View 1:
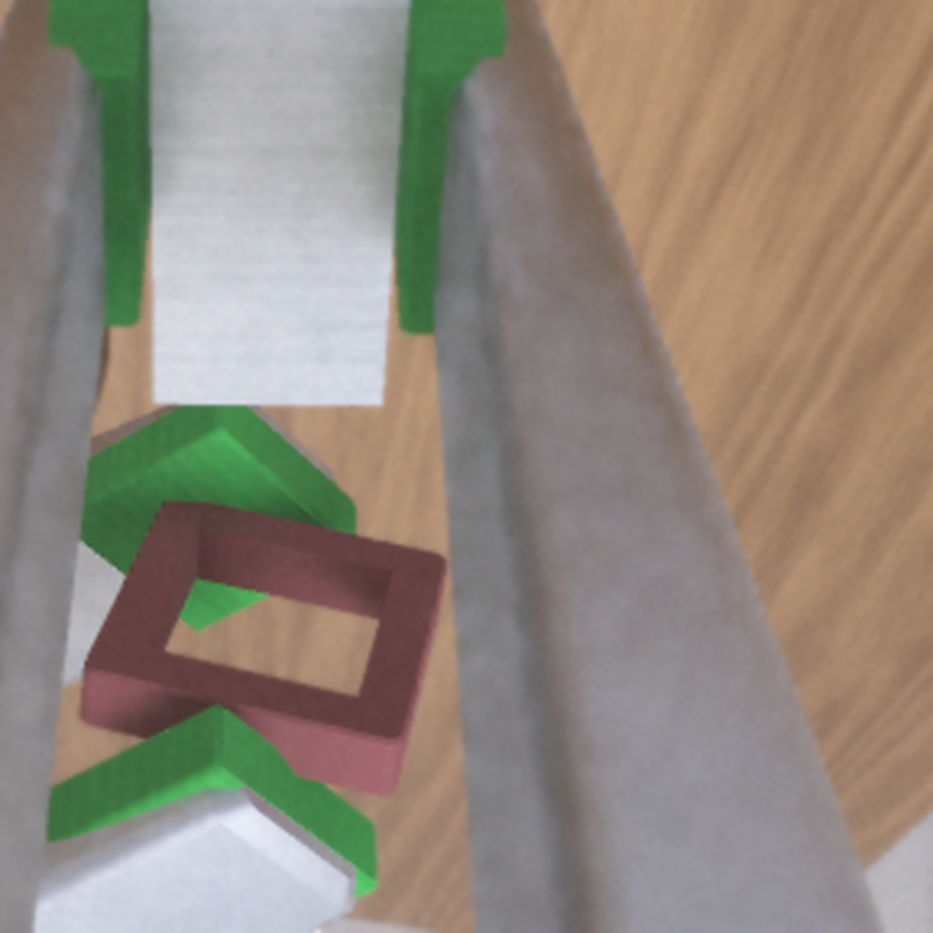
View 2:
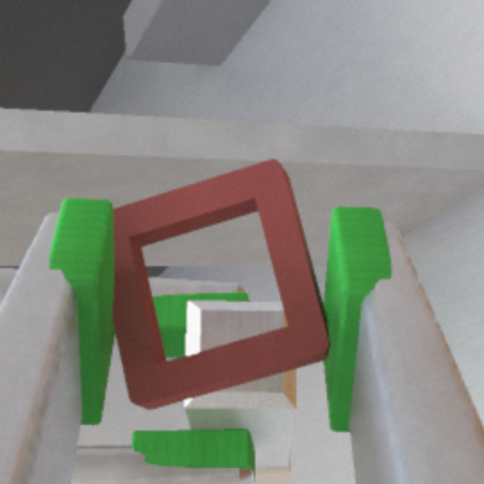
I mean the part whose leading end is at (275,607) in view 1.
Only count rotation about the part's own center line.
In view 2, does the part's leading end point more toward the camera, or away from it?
away

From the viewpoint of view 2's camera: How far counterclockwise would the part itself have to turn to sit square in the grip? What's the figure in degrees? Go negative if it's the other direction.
-15
